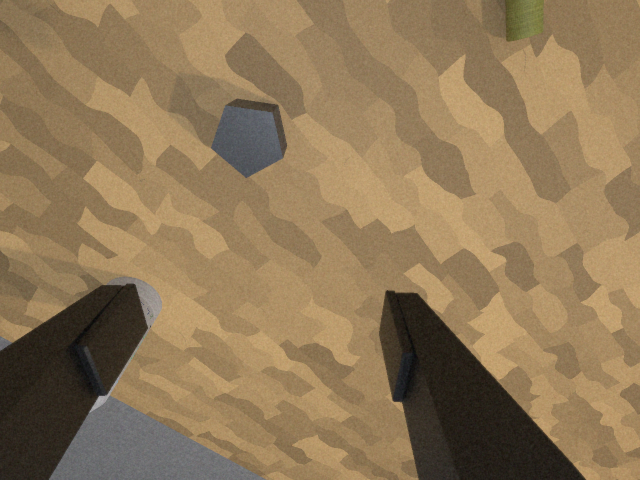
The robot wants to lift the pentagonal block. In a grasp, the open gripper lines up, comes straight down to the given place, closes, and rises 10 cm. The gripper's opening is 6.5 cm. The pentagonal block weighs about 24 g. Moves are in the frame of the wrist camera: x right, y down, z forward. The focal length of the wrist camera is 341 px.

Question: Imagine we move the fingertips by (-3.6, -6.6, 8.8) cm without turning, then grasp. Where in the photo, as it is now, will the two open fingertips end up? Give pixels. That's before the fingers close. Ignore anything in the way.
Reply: (161, 150) and (283, 153)

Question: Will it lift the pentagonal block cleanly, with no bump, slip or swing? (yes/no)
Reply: no
